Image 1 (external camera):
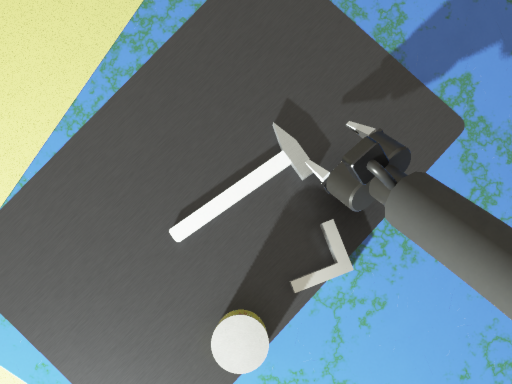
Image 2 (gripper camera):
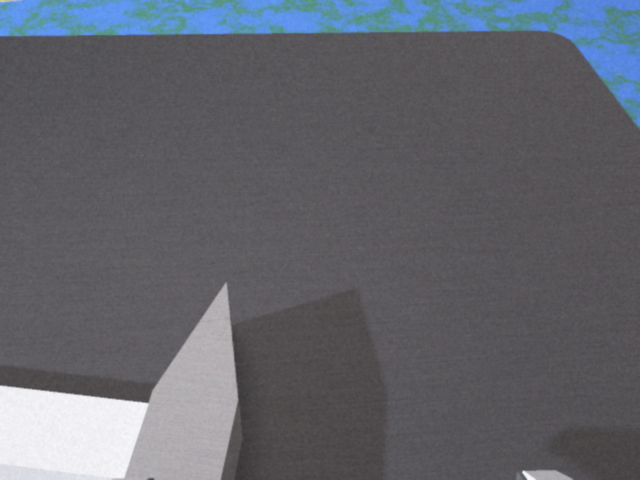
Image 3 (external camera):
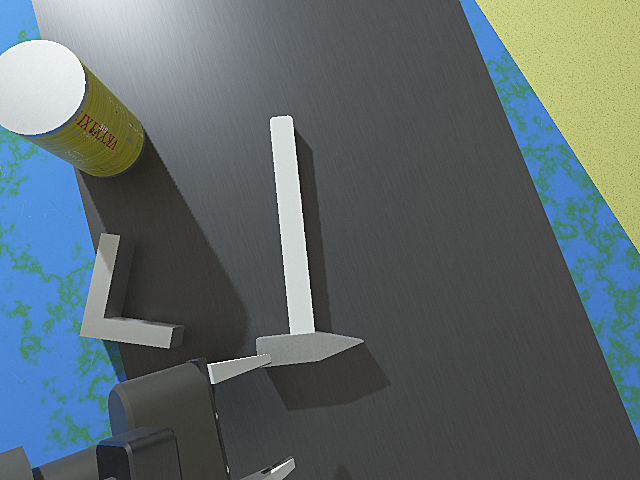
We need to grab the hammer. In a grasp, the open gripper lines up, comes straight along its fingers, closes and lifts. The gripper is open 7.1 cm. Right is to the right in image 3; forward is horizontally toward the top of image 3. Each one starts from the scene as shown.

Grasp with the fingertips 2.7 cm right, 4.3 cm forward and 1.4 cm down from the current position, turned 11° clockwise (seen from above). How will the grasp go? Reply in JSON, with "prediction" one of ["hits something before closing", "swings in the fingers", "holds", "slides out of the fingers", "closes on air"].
{"prediction": "closes on air"}

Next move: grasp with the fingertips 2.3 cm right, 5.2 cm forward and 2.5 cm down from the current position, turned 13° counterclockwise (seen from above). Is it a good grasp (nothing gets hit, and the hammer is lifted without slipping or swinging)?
No

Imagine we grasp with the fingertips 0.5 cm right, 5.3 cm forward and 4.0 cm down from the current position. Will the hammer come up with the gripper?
Yes

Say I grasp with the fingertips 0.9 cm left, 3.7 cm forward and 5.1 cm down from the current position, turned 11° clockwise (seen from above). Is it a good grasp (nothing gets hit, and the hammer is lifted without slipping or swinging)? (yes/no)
yes

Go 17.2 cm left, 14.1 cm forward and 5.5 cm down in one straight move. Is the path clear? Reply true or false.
false

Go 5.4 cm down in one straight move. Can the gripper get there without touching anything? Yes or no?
No

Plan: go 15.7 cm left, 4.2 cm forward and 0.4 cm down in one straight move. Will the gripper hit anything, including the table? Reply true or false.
false

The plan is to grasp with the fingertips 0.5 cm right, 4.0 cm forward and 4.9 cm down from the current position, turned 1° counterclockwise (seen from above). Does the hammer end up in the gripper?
Yes

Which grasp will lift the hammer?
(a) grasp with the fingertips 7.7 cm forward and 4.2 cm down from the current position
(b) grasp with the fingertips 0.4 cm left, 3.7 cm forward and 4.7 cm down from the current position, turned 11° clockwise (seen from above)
(b)
